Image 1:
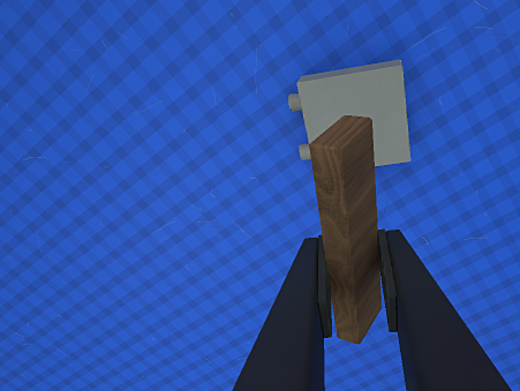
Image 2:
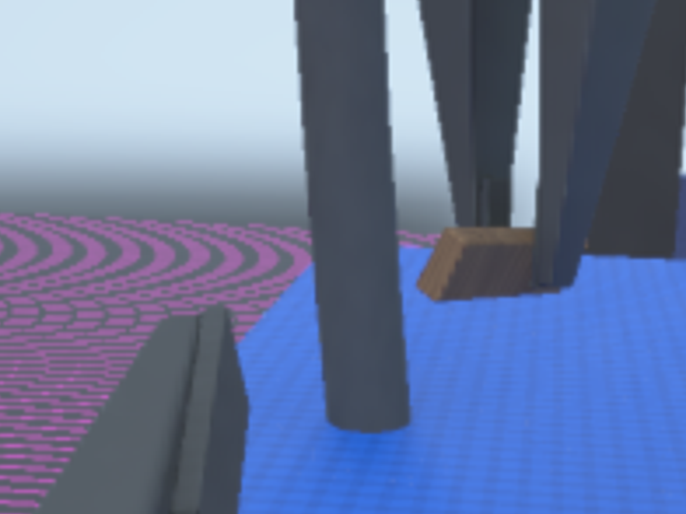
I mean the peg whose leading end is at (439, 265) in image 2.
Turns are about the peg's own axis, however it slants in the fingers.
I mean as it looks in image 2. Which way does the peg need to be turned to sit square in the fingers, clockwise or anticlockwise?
Anticlockwise

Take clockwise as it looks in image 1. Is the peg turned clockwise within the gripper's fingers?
Yes

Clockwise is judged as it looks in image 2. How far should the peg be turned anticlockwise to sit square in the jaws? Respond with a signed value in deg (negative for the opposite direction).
28.6

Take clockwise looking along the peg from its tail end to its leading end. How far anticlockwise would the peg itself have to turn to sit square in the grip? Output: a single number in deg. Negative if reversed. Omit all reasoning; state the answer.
-28.6
